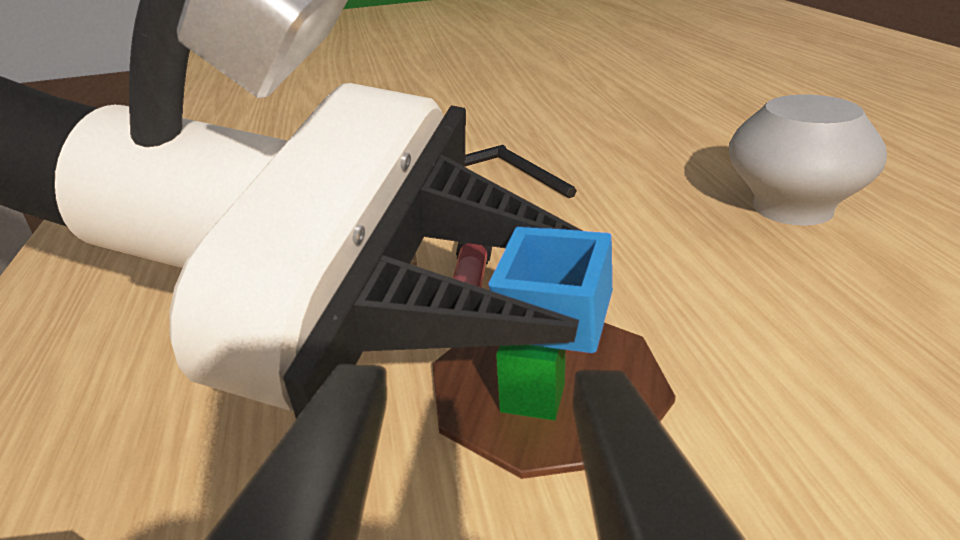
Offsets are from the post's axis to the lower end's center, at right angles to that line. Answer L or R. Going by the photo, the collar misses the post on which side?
R
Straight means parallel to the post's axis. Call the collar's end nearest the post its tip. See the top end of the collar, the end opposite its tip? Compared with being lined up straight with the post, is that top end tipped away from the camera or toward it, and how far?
Toward the camera, 6 degrees.
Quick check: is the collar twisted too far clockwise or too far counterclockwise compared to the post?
clockwise
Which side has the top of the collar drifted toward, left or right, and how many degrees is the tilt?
Left, 4°
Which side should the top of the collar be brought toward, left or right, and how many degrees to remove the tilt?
Right, 4°
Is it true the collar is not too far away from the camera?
No
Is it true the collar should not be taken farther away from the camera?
Yes
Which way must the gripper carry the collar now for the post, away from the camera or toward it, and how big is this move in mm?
Toward the camera, 1.3 mm.
